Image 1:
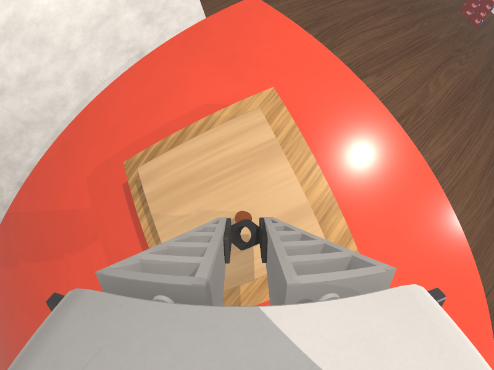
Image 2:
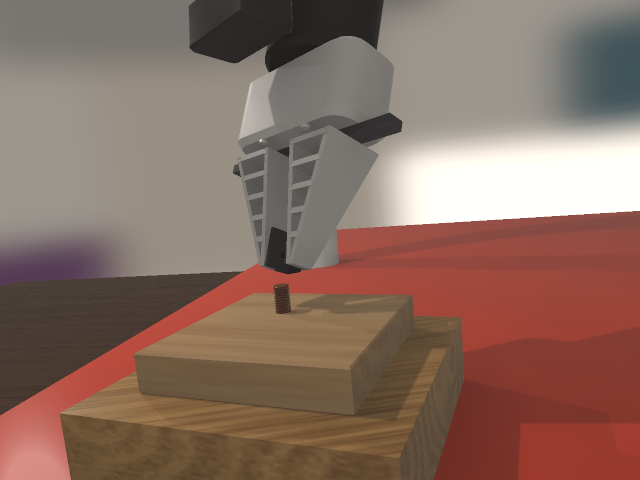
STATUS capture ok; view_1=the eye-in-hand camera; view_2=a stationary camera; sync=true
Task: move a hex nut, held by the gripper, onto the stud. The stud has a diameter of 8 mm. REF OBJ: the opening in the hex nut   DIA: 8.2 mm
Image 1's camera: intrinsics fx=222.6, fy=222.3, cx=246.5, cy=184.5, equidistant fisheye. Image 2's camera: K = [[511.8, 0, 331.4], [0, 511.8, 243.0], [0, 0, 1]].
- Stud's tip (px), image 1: x=242, y=218
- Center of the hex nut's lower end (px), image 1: x=248, y=234
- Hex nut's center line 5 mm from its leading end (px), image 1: x=244, y=234
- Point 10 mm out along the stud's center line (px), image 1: x=239, y=217
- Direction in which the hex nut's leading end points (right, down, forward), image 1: [0.38, 0.16, 0.91]
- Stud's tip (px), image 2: x=280, y=285
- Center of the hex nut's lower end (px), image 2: x=287, y=268
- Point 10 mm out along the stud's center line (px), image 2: x=278, y=264
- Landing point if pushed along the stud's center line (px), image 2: x=288, y=280
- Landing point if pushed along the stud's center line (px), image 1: x=249, y=233
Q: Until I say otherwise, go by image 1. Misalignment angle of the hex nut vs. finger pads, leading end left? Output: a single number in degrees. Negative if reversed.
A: -23.0
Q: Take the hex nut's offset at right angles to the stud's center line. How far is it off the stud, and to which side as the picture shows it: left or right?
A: 3.8 mm to the right
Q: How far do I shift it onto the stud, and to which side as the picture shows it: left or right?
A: 3.8 mm to the left
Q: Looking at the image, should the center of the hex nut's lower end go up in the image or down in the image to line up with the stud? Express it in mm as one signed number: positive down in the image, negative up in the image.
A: -8.1
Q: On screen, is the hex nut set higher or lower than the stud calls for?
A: lower
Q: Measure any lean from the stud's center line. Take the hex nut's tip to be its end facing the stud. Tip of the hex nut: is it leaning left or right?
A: Right.
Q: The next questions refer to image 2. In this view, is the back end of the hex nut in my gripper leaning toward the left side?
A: No
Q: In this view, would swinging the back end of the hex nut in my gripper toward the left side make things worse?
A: No
